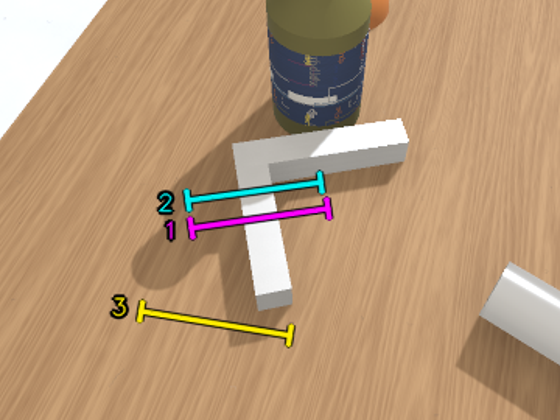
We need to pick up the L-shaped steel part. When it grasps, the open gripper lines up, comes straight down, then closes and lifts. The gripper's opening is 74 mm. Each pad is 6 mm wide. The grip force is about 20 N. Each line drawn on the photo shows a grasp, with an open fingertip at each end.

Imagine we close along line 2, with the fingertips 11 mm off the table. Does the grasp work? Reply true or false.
true
